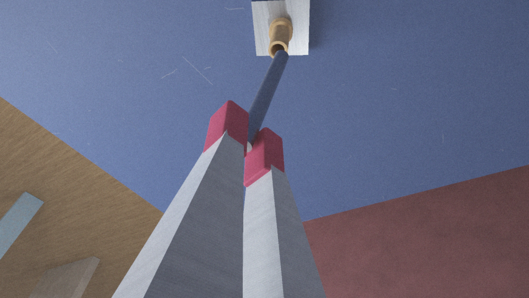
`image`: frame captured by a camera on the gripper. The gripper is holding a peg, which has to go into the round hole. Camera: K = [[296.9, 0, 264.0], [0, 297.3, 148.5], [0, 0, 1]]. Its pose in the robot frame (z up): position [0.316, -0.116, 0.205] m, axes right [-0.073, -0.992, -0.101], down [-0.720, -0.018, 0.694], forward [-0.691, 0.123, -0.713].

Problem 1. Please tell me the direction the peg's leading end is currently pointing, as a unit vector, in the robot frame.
[0.05, -0.17, -0.98]

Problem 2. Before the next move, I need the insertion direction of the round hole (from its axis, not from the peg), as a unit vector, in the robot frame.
[0.00, 0.00, -1.00]

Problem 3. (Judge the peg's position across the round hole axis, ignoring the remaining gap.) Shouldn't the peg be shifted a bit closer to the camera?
No

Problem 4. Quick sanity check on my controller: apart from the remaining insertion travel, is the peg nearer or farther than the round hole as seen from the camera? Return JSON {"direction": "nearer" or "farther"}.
{"direction": "nearer"}

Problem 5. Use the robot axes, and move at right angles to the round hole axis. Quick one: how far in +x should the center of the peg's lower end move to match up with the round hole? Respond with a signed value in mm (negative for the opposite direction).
-6

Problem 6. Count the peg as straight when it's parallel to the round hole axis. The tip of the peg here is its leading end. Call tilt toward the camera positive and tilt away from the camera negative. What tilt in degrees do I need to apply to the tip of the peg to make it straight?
-5°

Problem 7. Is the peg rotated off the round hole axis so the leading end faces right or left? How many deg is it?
Right, 9 deg

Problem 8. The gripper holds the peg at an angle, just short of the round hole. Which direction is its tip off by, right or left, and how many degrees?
Right, 9 degrees

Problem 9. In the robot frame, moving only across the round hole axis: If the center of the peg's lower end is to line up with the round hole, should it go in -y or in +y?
+y

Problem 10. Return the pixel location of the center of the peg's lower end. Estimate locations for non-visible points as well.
(281, 56)

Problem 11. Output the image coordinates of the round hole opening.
(278, 50)

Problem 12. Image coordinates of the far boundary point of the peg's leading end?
(281, 62)

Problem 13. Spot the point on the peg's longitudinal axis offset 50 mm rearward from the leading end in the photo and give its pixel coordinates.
(254, 118)

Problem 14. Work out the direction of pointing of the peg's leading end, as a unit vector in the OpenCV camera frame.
[0.27, -0.72, 0.64]

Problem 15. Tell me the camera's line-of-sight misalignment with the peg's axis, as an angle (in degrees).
33 deg

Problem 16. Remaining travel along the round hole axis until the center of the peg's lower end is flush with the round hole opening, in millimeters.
20 mm

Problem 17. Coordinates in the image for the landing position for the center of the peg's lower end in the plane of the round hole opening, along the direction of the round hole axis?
(284, 39)
